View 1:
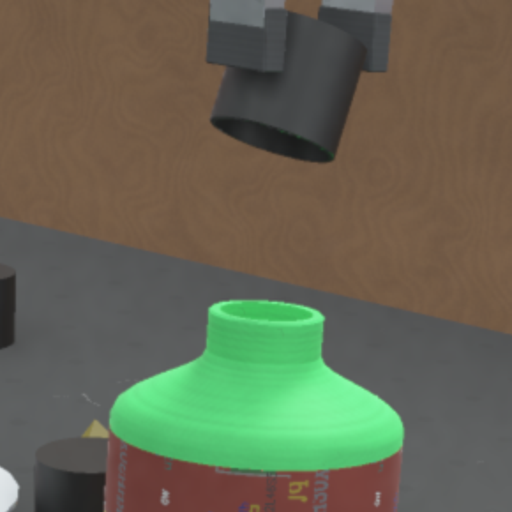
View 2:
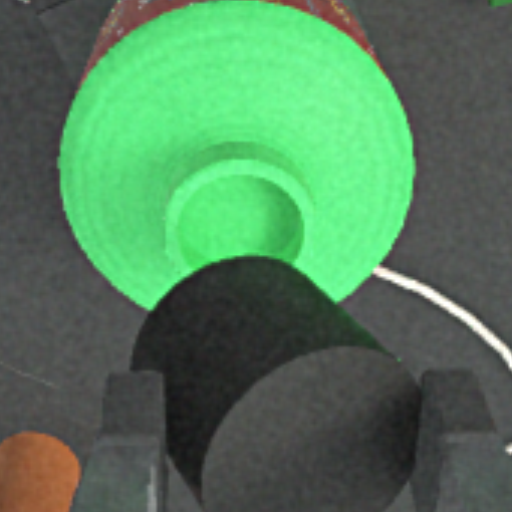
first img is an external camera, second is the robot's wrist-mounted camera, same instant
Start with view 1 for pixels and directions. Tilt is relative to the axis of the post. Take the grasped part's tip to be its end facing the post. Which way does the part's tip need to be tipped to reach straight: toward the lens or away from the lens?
Away from the lens, by 18°.
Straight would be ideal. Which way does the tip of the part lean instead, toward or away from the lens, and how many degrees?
Toward the lens, 18°
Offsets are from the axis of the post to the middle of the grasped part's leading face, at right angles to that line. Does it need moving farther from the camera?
Yes.
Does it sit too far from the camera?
No.
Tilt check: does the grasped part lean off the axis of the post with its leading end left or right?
Left
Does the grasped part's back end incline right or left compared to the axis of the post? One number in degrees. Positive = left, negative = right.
-13
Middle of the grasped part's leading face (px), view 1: (272,140)
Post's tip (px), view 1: (266,311)
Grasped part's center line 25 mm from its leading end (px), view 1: (300,49)
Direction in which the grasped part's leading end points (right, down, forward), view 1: [-0.27, 0.95, -0.14]
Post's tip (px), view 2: (240,233)
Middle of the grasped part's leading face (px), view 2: (232,354)
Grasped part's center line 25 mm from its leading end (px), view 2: (303,440)
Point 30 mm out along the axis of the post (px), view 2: (244,310)
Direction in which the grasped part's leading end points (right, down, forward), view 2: [-0.33, -0.51, 0.79]
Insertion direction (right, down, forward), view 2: [0.04, -0.57, 0.82]
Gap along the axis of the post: 45 mm
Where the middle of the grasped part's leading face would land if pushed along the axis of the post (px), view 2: (228,230)
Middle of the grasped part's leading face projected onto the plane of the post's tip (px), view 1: (259,312)
